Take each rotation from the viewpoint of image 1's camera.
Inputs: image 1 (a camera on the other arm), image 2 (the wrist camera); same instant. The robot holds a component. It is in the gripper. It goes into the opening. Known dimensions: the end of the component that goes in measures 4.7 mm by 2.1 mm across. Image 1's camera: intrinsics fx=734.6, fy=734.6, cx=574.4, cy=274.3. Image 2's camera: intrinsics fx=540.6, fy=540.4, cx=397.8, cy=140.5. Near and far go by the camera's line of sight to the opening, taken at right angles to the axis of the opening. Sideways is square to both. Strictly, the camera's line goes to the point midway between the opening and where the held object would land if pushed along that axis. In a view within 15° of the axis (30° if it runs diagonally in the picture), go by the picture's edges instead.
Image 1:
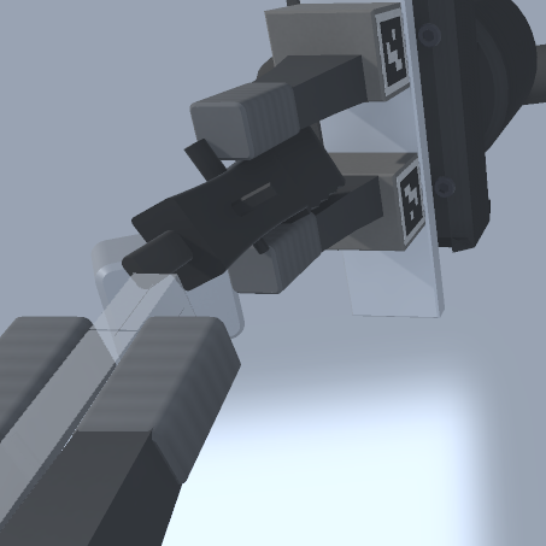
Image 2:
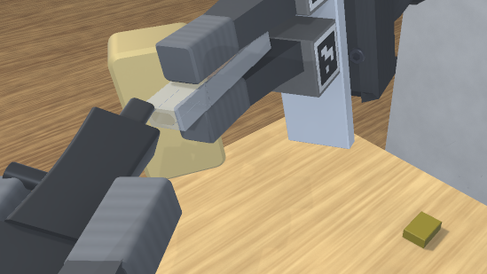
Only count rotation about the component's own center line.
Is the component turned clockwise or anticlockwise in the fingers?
Anticlockwise
